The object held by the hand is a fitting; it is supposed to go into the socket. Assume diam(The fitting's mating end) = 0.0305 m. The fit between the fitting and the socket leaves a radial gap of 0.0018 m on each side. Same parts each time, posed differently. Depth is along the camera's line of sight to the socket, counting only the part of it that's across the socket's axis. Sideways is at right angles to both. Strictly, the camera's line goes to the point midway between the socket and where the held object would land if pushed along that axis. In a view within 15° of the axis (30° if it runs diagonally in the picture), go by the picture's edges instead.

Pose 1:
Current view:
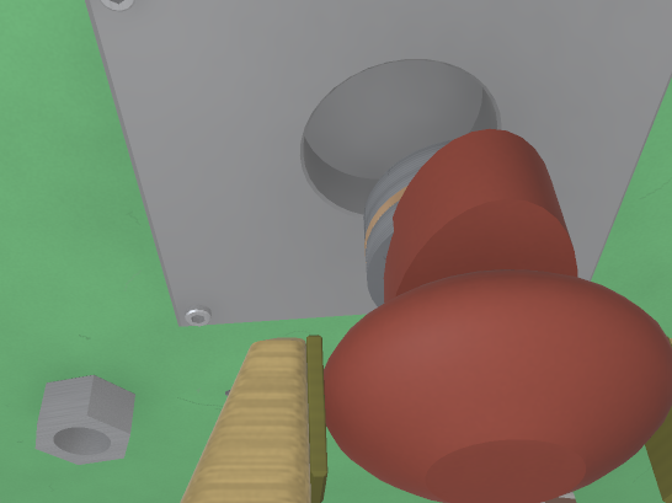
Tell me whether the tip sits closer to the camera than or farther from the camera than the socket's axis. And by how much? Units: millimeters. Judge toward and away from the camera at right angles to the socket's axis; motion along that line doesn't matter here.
5 mm farther
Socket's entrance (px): [399, 148]
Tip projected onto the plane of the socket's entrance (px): [440, 158]

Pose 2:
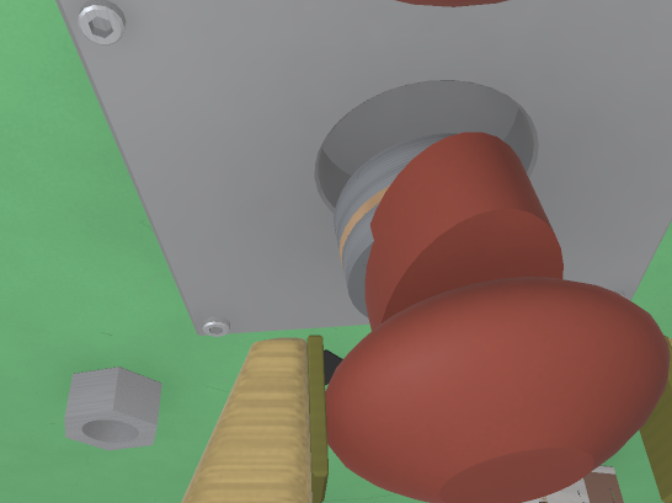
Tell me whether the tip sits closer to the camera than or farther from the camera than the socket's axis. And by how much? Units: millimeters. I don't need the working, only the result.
5 mm farther
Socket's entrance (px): [424, 169]
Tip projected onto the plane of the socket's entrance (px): [421, 190]

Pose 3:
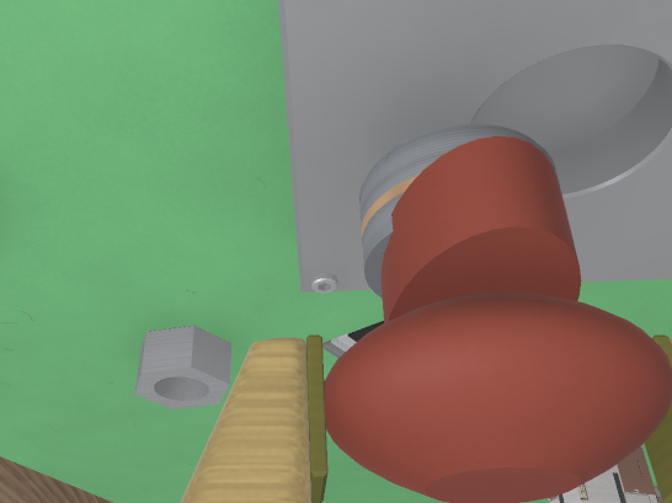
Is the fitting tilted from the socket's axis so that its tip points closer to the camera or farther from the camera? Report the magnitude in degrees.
4° closer
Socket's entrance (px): [570, 132]
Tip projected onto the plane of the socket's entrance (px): [444, 134]

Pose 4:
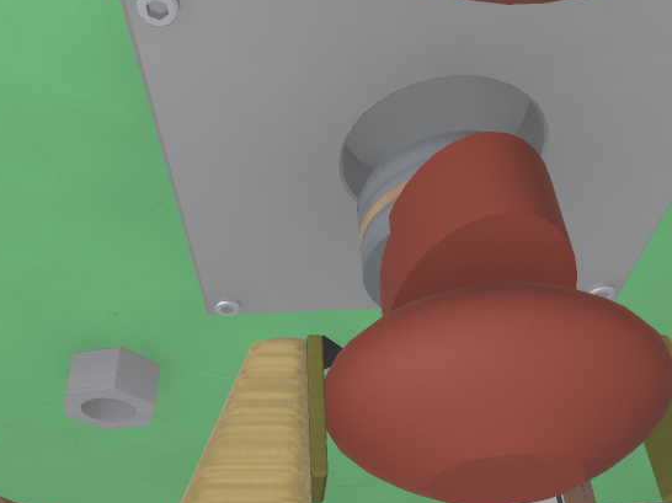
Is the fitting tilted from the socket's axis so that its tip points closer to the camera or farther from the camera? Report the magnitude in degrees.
0°
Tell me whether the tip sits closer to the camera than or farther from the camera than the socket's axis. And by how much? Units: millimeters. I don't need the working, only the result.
0 mm
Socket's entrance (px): [441, 159]
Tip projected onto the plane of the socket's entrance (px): [442, 157]

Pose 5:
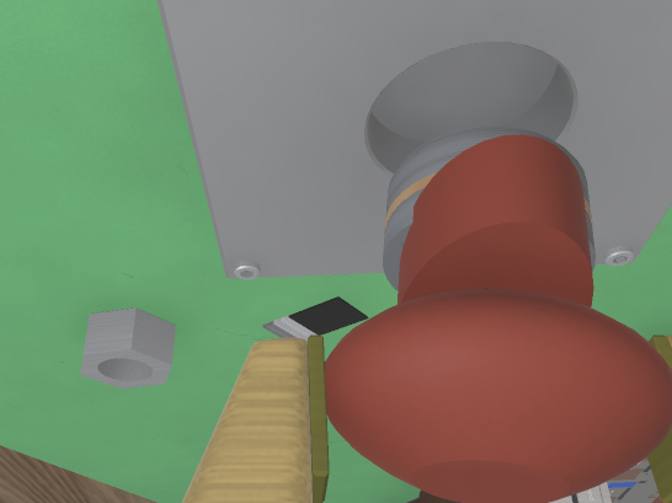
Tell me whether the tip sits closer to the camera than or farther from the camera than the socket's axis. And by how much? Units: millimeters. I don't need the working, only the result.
1 mm farther
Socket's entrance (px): [468, 125]
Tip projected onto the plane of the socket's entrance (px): [471, 128]

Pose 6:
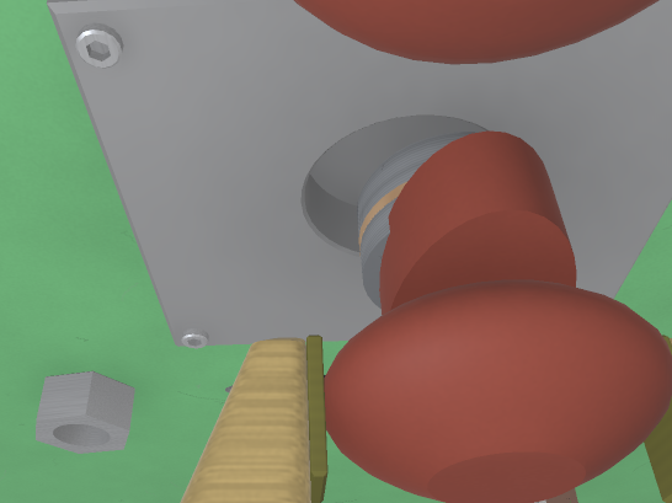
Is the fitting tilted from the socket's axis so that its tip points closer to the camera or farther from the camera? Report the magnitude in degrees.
1° farther
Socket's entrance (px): [407, 197]
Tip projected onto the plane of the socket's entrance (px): [448, 196]

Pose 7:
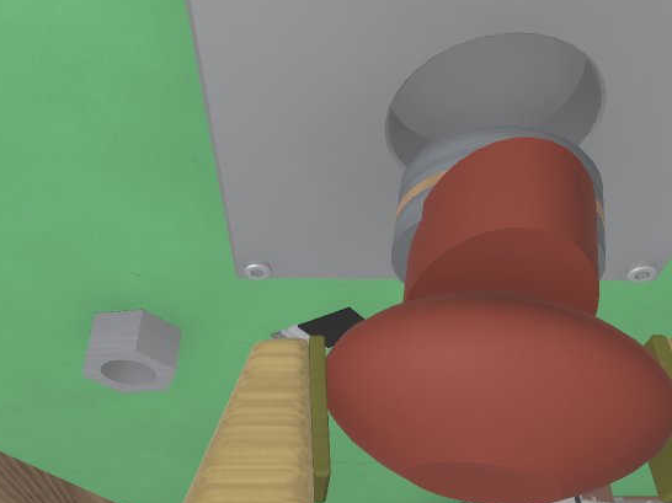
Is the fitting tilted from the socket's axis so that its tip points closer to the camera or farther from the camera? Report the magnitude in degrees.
1° closer
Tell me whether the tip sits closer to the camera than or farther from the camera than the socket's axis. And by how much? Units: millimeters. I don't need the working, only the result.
2 mm farther
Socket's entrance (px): [491, 123]
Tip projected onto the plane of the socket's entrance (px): [488, 133]

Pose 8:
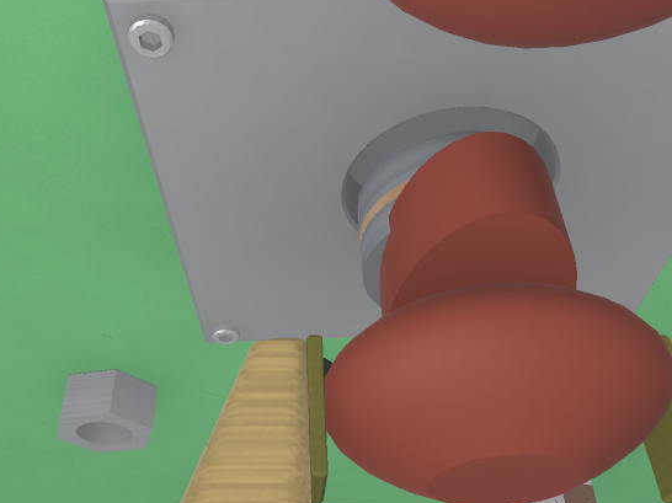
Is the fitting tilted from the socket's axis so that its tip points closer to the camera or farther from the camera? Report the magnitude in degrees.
0°
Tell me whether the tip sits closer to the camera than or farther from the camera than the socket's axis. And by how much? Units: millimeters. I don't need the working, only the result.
0 mm
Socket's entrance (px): [448, 190]
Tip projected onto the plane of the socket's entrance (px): [448, 190]
